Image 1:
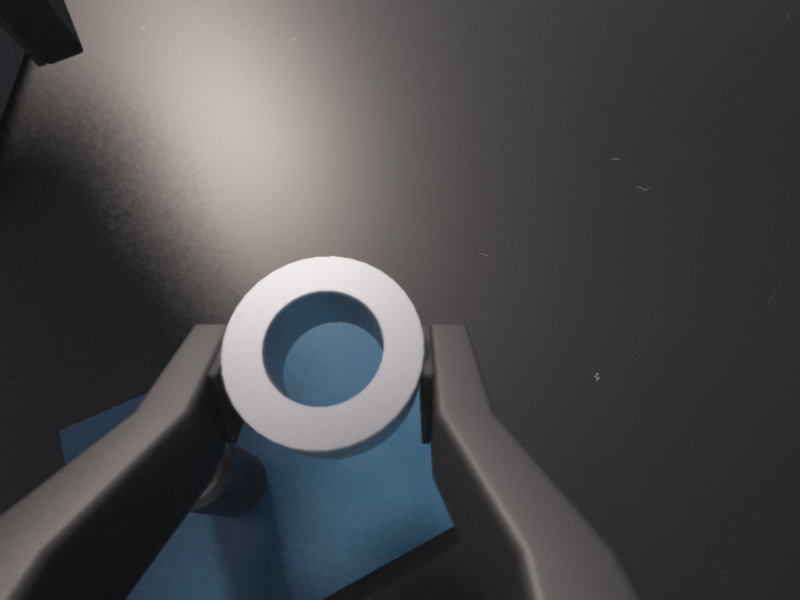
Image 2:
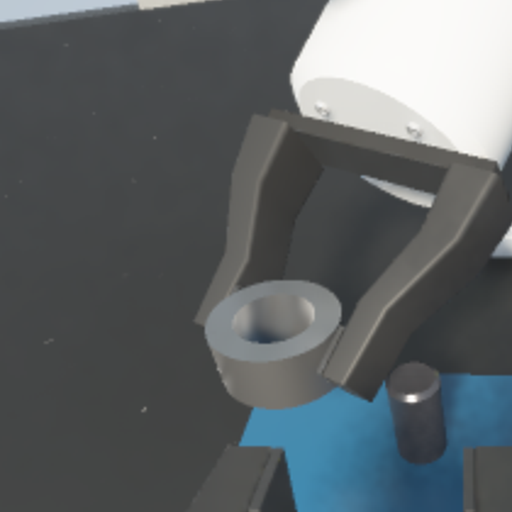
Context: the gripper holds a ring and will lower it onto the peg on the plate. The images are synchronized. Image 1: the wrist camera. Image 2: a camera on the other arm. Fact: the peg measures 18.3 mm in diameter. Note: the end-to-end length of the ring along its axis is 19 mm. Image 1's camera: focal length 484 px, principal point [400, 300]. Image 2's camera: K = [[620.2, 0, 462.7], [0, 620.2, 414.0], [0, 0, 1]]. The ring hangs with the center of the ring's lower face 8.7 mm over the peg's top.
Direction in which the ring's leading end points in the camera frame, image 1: [0.00, 0.39, 0.92]
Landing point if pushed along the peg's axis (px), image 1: [338, 381]
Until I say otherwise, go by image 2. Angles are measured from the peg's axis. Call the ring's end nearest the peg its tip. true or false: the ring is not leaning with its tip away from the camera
true
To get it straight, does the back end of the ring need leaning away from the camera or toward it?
Toward the camera
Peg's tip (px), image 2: [412, 378]
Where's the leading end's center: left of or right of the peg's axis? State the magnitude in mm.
37.3 mm left
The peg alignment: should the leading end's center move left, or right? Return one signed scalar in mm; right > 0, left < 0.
37.3
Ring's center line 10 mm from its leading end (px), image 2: [280, 341]
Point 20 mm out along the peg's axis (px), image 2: [405, 331]
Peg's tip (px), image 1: [189, 467]
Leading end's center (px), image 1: [334, 370]
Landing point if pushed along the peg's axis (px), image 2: [294, 384]
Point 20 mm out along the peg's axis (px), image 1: [150, 453]
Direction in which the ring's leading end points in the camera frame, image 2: [0.01, 0.69, 0.72]
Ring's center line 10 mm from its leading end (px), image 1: [329, 358]
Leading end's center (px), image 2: [287, 365]
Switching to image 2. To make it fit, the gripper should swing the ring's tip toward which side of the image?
Right
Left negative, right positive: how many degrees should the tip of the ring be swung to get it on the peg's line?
3°
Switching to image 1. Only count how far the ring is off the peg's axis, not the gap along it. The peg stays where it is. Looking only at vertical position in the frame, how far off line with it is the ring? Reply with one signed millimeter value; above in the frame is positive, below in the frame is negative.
+20.3 mm
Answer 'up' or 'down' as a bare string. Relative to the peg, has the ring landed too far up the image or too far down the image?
up
